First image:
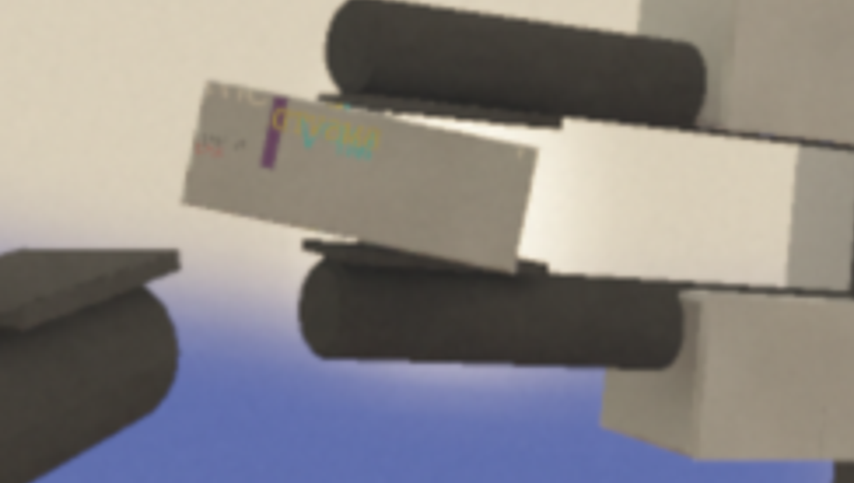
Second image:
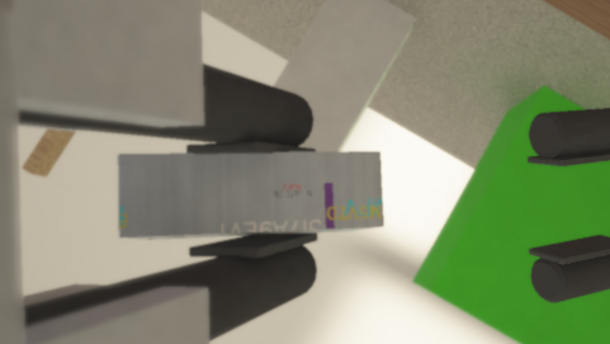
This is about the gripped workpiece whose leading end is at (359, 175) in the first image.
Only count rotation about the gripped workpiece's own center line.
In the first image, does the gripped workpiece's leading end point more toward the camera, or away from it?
toward

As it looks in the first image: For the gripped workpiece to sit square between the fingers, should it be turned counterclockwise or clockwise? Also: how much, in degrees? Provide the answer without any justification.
6 deg counterclockwise

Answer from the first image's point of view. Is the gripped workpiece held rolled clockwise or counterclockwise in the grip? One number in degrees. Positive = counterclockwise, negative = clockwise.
-6
